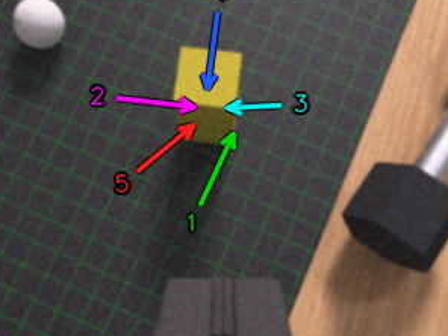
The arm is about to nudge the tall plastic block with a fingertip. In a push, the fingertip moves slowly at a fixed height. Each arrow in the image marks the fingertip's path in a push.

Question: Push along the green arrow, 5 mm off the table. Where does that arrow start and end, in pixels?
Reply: From (200, 204) to (233, 134)

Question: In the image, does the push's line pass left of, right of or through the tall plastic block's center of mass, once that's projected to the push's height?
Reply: Right of it

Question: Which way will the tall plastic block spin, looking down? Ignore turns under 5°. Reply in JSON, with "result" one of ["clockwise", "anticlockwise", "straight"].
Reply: {"result": "anticlockwise"}
